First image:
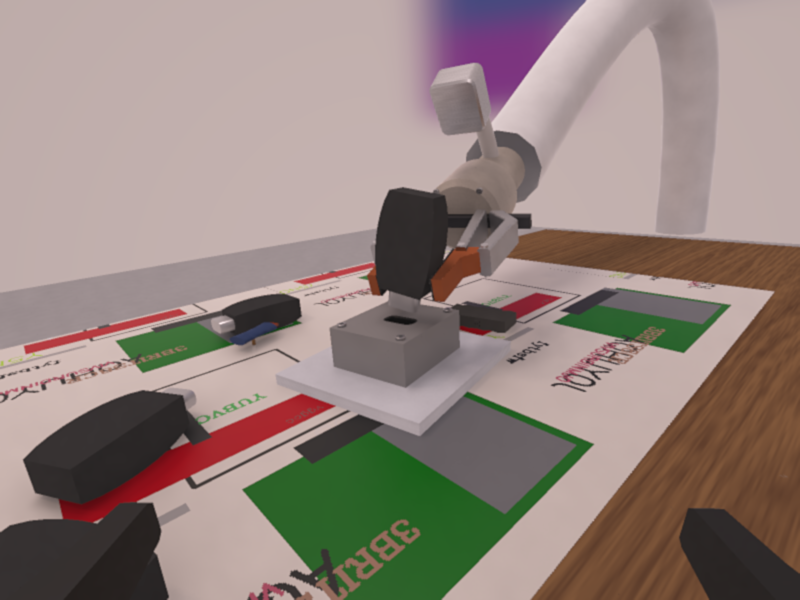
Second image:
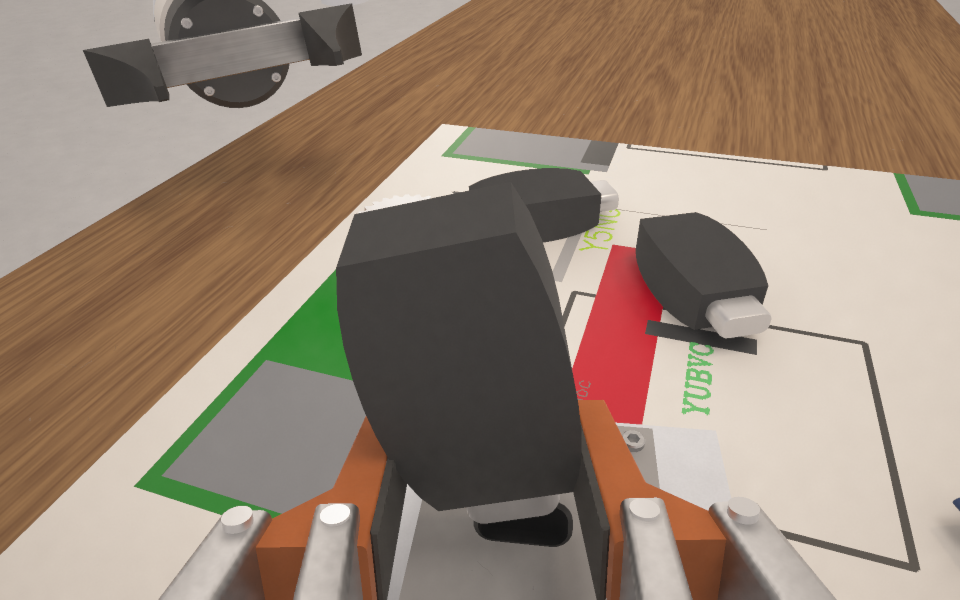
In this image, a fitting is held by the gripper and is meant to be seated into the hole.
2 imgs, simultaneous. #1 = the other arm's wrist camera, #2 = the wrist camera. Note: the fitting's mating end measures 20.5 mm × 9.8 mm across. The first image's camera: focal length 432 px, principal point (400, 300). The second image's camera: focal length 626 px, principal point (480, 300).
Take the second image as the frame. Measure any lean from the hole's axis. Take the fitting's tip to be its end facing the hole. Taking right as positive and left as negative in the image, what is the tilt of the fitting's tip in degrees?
11°
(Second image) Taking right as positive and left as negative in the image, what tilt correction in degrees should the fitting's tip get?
-11°
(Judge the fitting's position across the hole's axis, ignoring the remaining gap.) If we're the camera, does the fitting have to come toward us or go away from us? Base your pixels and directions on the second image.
away from us
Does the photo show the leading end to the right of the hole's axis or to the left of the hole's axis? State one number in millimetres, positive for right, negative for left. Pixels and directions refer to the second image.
-2.3
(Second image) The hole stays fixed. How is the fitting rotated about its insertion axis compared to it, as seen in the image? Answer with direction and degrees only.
counterclockwise 8 degrees
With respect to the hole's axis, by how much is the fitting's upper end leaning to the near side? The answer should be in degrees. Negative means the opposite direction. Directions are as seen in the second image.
0
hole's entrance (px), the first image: (400, 320)
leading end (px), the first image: (403, 306)
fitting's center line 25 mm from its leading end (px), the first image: (408, 269)
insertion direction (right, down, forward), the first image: [0.06, 0.95, 0.29]
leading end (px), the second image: (513, 501)
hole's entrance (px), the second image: (523, 520)
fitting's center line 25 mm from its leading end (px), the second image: (489, 424)
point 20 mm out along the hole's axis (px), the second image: (524, 464)
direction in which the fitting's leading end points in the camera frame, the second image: [0.22, 0.79, 0.57]
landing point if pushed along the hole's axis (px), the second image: (513, 524)
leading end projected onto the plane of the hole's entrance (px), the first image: (404, 319)
